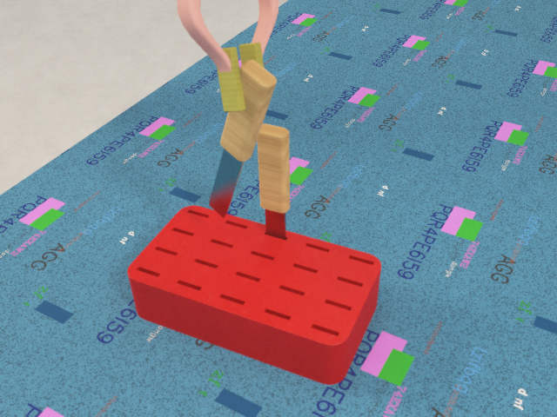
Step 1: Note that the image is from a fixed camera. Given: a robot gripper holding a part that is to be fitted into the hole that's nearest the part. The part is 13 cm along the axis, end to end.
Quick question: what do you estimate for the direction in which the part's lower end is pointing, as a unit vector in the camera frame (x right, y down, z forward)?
[-0.25, 0.57, 0.79]
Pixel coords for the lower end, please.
x=216, y=211
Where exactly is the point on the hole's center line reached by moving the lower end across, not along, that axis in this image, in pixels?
x=218, y=209
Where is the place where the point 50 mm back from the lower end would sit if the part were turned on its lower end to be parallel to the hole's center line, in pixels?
x=210, y=150
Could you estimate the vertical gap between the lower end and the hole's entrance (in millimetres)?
31.5 mm
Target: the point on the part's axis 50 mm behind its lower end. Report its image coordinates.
x=230, y=166
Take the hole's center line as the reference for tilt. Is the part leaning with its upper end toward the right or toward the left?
Its upper end is leaning toward the right.
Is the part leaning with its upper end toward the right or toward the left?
Its upper end is leaning toward the right.
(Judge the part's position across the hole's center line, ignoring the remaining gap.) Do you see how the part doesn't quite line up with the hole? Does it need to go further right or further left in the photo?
It needs to go further right.
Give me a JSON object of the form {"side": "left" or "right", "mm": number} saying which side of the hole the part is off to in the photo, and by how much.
{"side": "left", "mm": 1.3}
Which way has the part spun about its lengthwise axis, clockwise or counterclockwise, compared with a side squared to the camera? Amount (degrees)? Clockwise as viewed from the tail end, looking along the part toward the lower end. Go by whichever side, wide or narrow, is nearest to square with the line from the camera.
clockwise, 30 deg
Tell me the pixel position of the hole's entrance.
x=221, y=243
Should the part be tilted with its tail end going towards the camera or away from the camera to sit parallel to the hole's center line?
away
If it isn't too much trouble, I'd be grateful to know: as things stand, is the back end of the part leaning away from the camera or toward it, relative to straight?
Toward
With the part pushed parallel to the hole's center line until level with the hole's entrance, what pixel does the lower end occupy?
x=220, y=245
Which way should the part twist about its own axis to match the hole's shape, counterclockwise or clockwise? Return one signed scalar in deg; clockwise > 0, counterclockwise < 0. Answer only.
-15
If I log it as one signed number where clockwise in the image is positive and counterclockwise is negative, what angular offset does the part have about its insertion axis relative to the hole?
15°
